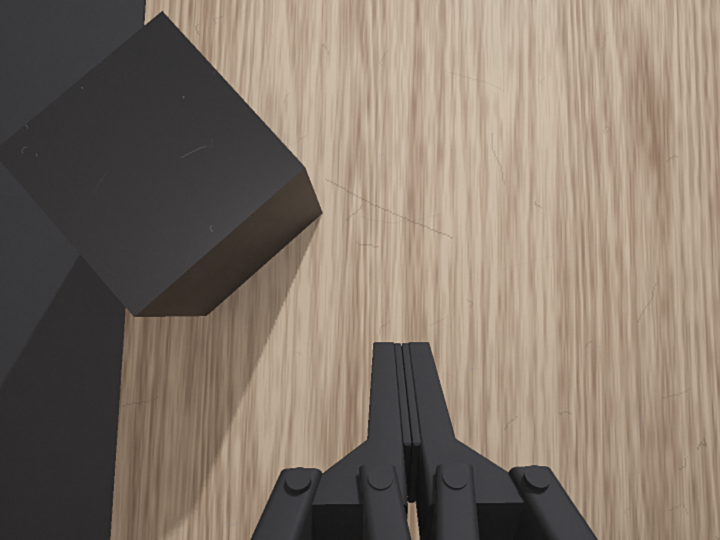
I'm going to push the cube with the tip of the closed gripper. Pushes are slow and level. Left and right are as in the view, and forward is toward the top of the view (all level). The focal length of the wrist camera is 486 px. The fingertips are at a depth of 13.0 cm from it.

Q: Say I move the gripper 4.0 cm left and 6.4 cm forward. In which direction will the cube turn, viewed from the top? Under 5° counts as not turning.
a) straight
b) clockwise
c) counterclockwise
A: c

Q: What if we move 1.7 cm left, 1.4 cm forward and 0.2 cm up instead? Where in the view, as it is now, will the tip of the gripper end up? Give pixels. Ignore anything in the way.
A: (333, 320)

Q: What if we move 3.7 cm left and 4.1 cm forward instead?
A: (264, 222)
